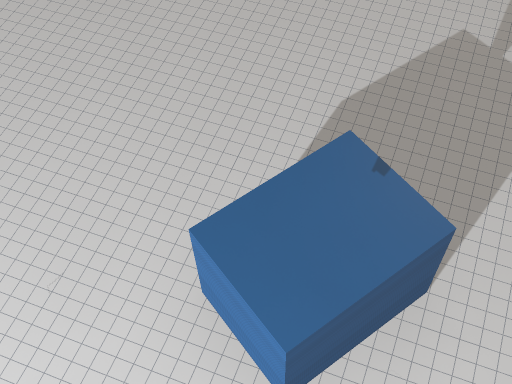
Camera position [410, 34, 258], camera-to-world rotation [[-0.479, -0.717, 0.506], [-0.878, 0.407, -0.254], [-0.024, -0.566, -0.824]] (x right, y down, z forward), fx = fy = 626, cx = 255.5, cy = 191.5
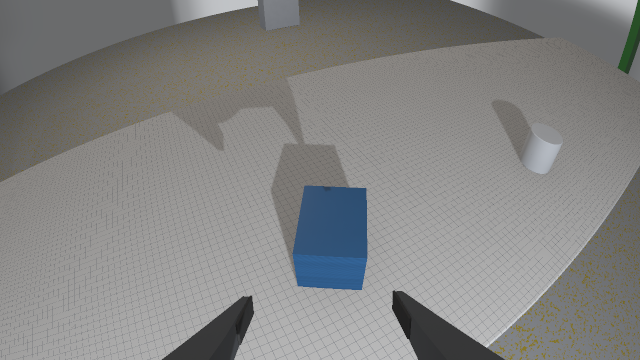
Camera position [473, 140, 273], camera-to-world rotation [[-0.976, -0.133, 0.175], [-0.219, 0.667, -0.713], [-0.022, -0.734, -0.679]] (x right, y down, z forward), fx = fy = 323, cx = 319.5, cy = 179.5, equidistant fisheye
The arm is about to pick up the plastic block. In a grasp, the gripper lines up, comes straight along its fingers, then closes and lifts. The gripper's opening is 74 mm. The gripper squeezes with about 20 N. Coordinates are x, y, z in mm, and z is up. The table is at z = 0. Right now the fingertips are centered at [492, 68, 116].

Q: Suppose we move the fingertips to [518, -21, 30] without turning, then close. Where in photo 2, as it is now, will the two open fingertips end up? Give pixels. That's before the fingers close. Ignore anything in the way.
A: [275, 253] and [357, 250]

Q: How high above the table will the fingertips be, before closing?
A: 30 mm

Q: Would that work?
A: No

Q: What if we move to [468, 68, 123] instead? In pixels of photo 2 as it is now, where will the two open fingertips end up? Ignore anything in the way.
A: [293, 309] and [437, 299]

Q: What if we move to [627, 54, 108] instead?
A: [99, 239] and [184, 243]

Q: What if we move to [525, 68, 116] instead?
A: [199, 289] and [331, 290]

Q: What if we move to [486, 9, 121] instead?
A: [292, 218] and [410, 213]

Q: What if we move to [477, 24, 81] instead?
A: [303, 275] and [410, 269]

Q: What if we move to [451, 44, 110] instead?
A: [337, 287] and [459, 276]
